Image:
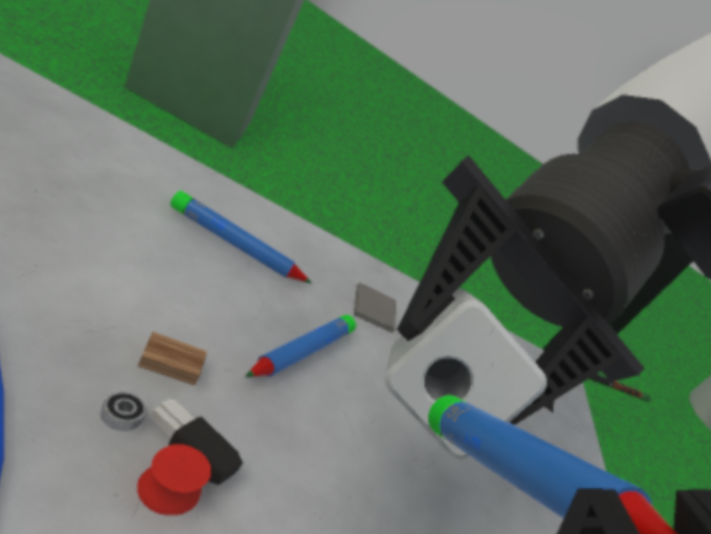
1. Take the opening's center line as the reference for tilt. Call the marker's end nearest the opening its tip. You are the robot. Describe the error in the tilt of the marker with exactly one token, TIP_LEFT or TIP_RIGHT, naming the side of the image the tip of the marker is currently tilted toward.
TIP_LEFT
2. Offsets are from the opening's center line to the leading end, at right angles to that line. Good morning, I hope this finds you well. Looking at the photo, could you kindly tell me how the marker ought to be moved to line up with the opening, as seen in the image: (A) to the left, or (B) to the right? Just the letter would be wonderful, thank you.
B
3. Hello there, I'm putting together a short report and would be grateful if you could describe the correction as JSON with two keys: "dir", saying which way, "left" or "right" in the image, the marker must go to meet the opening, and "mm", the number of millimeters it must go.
{"dir": "right", "mm": 2}
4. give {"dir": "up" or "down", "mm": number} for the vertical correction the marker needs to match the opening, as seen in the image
{"dir": "up", "mm": 4}
